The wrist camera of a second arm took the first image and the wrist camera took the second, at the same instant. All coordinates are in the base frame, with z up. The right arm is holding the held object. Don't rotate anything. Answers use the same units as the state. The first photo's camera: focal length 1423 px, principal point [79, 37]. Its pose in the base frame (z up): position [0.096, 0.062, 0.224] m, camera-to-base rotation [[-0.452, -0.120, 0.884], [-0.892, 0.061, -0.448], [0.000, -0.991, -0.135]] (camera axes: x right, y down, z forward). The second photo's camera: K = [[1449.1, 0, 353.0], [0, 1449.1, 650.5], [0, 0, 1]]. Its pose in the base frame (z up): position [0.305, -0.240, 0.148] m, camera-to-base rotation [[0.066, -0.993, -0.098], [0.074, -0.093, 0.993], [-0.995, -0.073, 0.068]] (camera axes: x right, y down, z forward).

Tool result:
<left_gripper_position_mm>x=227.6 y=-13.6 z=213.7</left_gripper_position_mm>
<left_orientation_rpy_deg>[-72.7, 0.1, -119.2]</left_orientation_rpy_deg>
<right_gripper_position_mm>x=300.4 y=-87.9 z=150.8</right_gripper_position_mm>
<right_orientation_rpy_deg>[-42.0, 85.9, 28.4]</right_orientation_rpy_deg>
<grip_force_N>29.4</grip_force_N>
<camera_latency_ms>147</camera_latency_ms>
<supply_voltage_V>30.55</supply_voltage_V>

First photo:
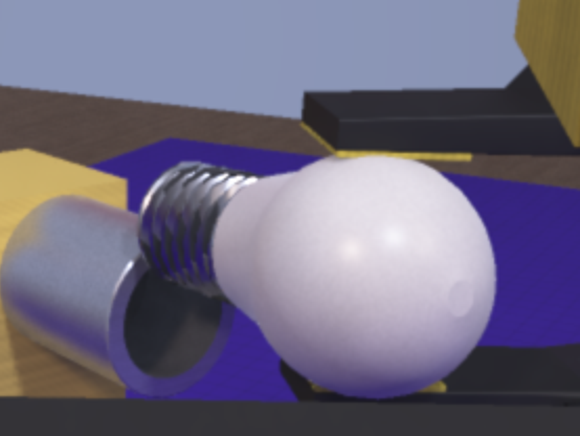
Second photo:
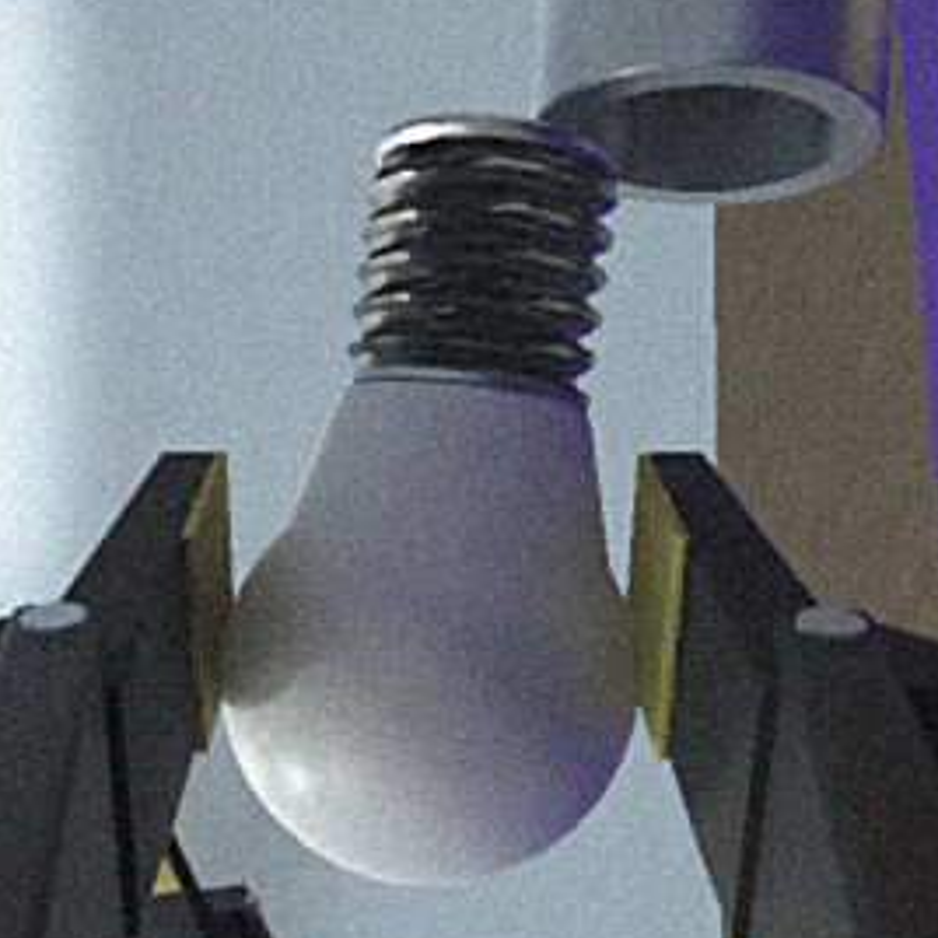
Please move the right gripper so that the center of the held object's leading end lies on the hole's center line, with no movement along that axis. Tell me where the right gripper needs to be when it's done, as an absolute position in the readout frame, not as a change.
x=300.3 y=-87.5 z=130.1
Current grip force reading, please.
29.4 N
